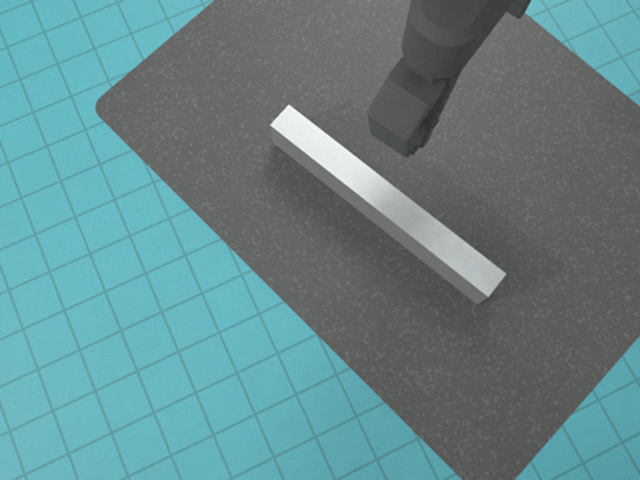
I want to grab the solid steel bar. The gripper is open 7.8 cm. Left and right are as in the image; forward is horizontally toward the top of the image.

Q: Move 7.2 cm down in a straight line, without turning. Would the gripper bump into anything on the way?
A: Yes.
